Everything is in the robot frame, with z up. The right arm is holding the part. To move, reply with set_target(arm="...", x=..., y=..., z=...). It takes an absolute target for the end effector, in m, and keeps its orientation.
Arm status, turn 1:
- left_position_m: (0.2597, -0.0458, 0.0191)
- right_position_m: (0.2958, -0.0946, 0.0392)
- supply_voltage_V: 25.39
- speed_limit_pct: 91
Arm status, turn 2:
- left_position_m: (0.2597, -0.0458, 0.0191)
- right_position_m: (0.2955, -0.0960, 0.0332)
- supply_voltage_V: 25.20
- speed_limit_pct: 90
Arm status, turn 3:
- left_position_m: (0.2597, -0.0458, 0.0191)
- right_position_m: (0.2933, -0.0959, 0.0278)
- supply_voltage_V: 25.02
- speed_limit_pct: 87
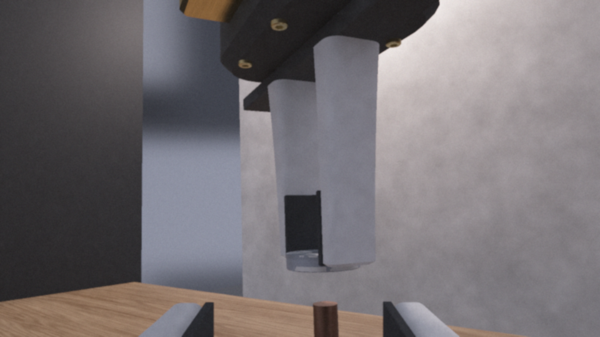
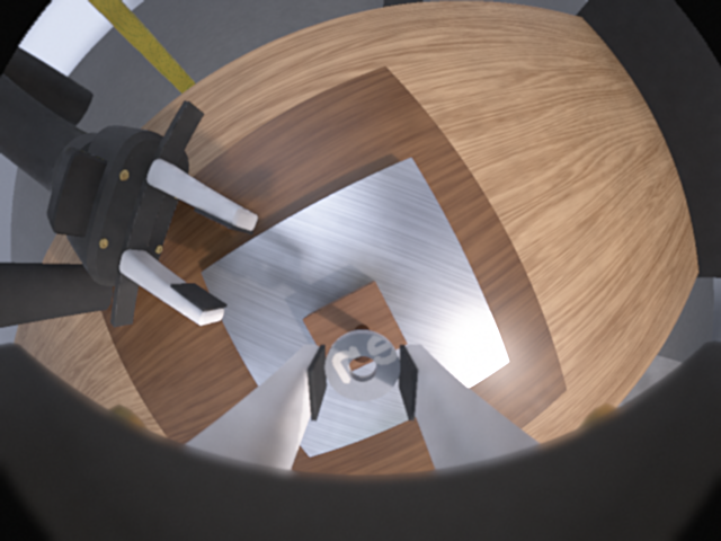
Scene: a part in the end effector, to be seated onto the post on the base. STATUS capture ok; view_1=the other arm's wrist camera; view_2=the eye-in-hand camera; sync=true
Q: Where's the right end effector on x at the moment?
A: 0.2933 m
